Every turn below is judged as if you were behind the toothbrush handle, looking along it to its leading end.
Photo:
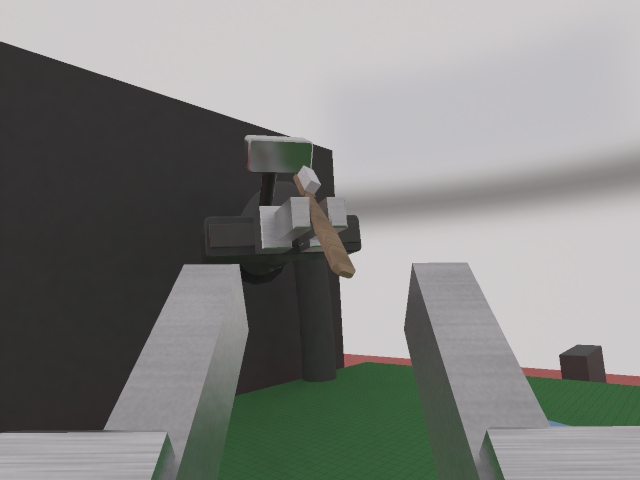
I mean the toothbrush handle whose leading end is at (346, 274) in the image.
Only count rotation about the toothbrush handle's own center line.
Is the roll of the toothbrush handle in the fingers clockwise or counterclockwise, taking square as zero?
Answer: Counterclockwise
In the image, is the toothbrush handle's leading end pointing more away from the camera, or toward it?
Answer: Toward
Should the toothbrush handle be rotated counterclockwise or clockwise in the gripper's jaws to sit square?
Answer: Clockwise
